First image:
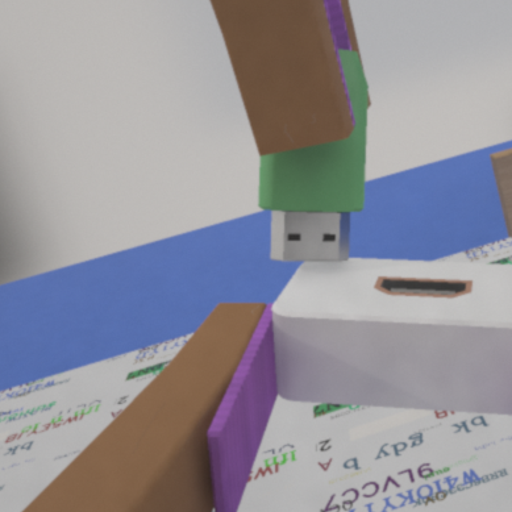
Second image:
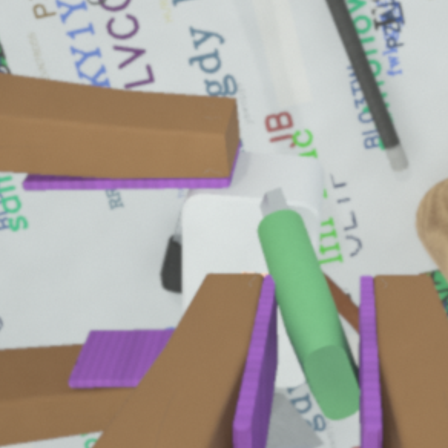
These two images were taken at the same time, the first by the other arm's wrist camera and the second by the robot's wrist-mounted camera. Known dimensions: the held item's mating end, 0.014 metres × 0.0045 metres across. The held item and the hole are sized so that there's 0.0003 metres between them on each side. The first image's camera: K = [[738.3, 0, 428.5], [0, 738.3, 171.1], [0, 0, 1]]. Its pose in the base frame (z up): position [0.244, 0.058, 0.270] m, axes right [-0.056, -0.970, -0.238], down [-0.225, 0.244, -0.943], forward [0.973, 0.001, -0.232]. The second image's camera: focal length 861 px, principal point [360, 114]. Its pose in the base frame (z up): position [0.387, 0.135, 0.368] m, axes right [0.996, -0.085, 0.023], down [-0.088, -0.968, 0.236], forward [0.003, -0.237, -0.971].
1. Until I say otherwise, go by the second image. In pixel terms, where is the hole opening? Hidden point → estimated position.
[247, 308]
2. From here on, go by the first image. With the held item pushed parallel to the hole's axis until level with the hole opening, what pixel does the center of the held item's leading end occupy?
[310, 269]
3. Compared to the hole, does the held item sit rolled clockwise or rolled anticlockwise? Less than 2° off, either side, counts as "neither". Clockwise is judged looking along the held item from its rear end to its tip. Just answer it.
Anticlockwise
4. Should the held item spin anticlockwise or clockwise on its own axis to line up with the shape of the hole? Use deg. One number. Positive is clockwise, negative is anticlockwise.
19
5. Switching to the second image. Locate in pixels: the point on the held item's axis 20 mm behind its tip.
[305, 297]
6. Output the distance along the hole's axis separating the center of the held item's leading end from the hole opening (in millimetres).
2.0
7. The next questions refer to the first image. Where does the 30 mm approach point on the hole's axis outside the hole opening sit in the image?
[422, 116]
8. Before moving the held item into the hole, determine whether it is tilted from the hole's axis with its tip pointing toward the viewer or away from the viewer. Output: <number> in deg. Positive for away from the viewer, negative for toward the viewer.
-16
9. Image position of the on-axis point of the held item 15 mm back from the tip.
[312, 177]
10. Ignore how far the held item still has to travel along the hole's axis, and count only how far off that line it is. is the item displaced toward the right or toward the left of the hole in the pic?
toward the left
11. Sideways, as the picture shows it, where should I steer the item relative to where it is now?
Further right
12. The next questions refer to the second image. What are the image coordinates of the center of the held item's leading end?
[279, 221]
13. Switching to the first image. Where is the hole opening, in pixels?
[422, 287]
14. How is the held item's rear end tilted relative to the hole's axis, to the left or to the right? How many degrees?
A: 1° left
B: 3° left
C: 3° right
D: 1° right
C
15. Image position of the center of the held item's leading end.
[309, 259]
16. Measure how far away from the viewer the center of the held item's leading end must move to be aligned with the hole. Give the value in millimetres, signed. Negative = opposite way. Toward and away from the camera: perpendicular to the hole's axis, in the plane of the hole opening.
-9.4
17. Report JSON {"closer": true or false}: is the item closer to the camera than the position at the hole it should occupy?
{"closer": false}
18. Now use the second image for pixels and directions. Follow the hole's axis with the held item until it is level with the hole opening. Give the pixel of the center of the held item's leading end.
[280, 215]
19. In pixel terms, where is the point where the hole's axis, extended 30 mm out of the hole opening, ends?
[223, 437]
